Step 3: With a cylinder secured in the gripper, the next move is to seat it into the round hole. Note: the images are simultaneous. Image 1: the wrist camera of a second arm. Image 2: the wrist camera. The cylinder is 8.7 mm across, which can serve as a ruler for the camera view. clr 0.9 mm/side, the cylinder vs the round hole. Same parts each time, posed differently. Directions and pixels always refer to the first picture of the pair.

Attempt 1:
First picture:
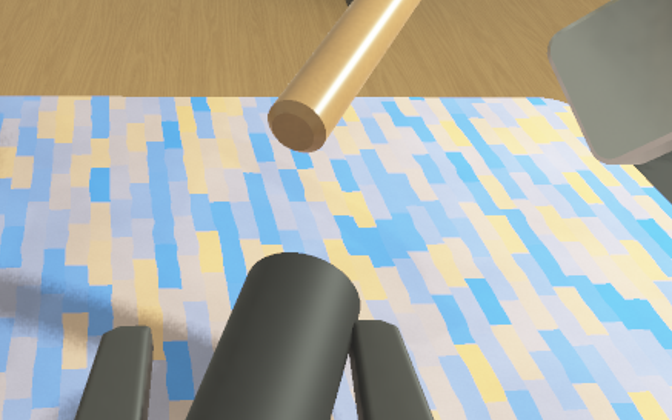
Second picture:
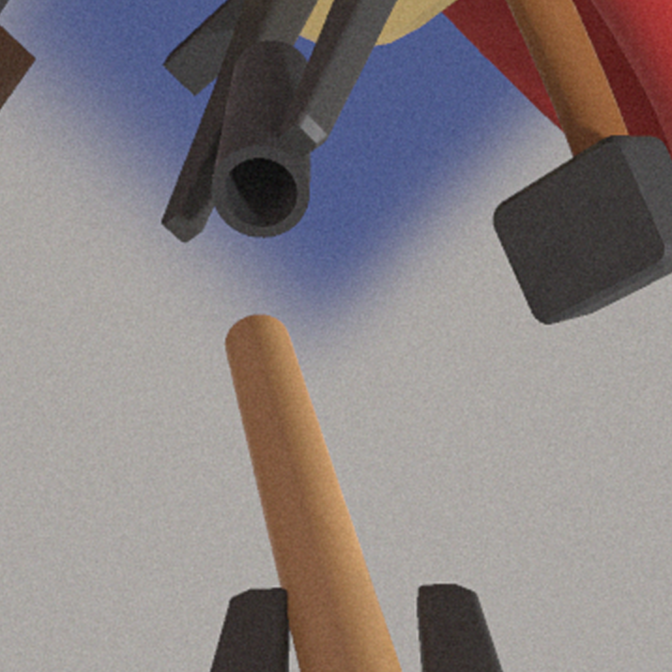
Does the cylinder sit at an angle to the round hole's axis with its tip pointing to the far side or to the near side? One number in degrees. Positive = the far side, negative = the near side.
7

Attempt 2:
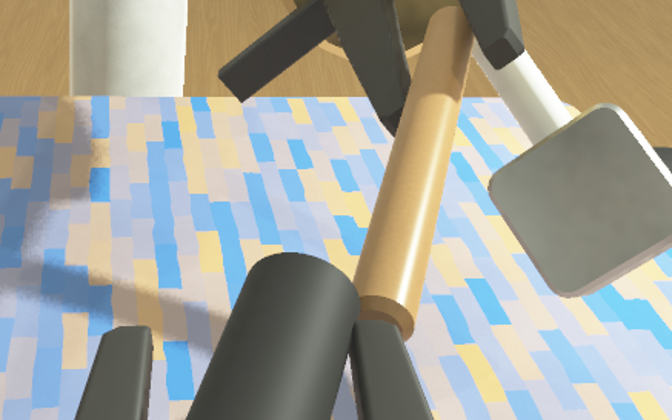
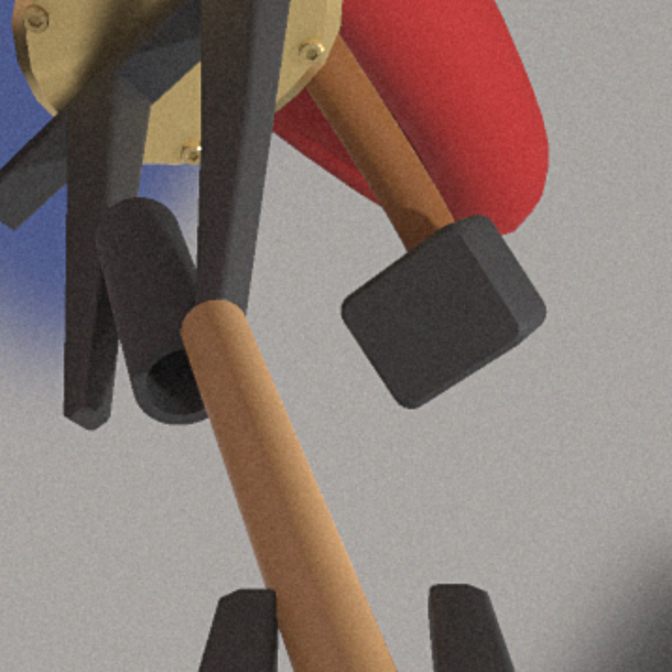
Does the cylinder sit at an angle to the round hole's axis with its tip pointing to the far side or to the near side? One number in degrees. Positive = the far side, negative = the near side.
0

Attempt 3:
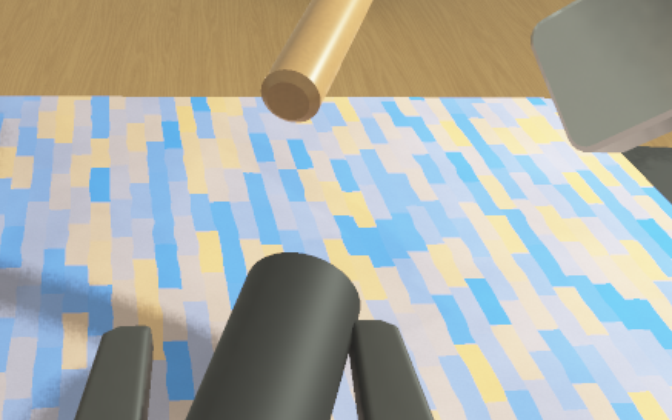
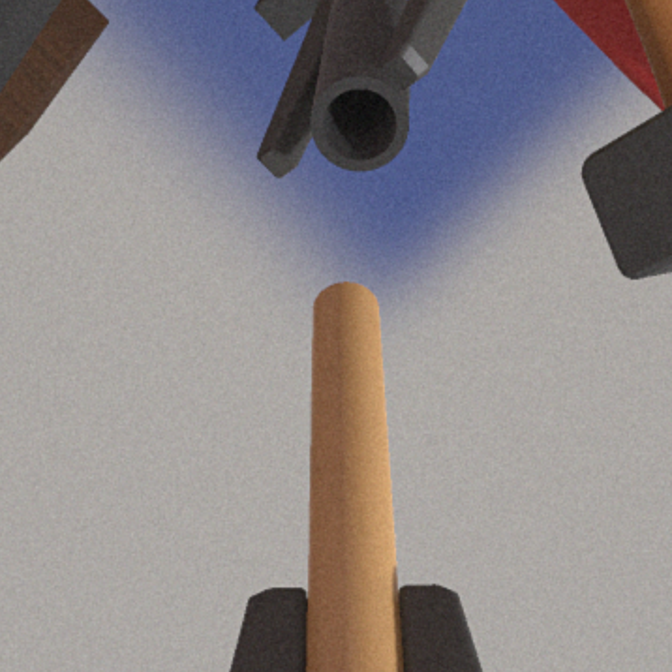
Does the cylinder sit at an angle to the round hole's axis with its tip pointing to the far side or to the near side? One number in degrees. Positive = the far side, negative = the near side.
3
